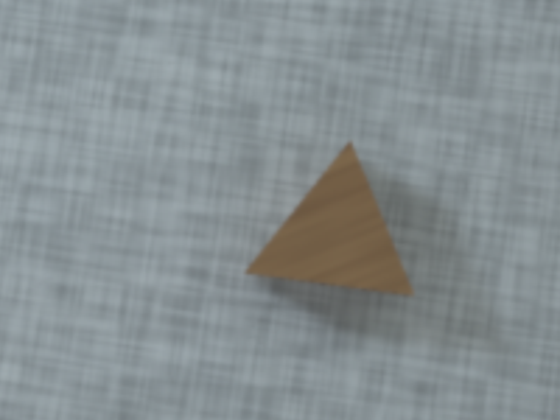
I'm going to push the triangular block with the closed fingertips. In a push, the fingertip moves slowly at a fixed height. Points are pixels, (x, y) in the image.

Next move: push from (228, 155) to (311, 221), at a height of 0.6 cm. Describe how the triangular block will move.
It slides along with almost no turn.
